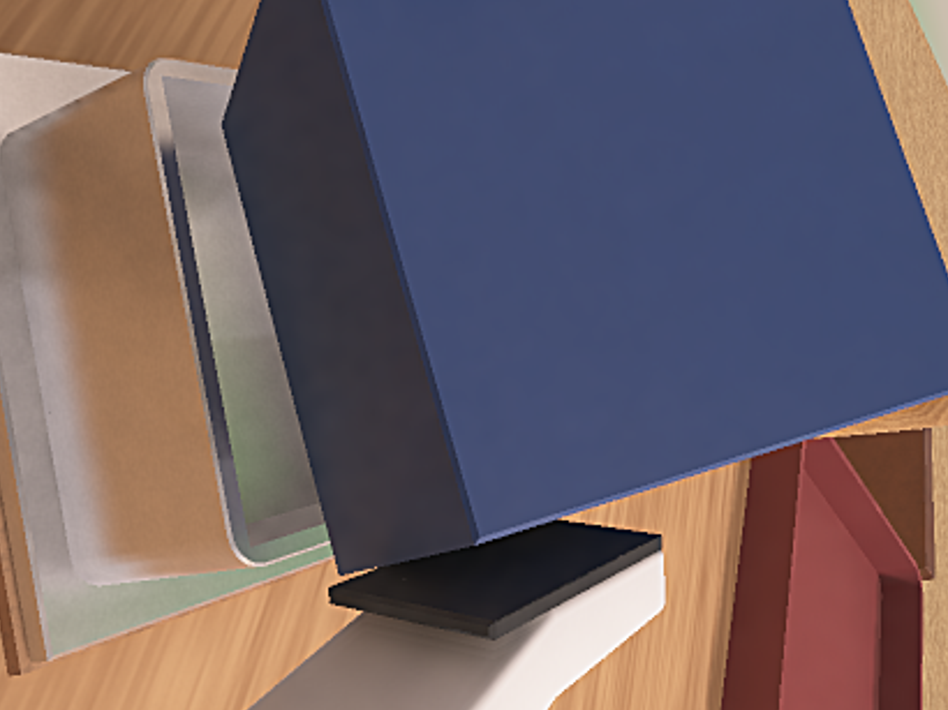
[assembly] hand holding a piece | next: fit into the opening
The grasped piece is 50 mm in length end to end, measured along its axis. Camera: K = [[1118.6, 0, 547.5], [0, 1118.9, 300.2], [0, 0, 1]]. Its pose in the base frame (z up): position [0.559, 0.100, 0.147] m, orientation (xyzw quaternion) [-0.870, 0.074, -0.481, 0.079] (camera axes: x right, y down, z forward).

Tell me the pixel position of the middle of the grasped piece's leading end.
(490, 298)

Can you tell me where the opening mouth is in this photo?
(365, 296)

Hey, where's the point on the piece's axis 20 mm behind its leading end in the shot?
(547, 253)

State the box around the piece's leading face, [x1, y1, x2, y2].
[220, 78, 732, 576]

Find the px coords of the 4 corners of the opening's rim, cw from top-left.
(161, 75), (448, 116), (518, 461), (250, 547)

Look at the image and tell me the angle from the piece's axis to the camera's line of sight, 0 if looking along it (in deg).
26

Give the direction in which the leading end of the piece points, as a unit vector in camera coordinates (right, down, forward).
[-0.39, 0.27, 0.88]

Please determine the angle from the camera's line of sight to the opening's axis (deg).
49

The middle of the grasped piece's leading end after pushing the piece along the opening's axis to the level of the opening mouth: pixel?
(369, 330)

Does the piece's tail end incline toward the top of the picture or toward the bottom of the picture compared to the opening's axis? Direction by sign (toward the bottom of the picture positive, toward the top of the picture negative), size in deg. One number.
-11

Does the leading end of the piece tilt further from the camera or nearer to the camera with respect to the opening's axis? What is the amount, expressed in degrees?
32° further

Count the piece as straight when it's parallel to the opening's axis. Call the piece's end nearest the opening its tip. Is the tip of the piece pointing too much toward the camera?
No

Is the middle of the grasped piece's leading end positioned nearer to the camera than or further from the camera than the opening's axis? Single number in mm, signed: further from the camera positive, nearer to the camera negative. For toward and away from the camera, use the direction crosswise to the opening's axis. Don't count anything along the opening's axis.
-1.1

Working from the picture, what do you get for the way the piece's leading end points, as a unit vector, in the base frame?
[0.53, -0.13, -0.84]

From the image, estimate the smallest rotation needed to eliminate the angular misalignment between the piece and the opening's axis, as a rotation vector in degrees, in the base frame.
[8, 32, 0]

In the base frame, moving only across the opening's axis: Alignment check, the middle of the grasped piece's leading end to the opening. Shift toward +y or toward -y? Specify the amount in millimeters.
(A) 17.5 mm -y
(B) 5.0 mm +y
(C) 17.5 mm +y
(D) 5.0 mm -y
B

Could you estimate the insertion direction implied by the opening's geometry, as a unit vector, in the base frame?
[0.00, 0.00, -1.00]

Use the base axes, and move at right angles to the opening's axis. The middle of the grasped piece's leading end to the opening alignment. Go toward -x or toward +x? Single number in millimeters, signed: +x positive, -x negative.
0.5

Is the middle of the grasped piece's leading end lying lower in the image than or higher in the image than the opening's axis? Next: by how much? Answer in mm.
4.9 mm lower

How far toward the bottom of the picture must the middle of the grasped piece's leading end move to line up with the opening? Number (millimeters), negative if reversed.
-4.9
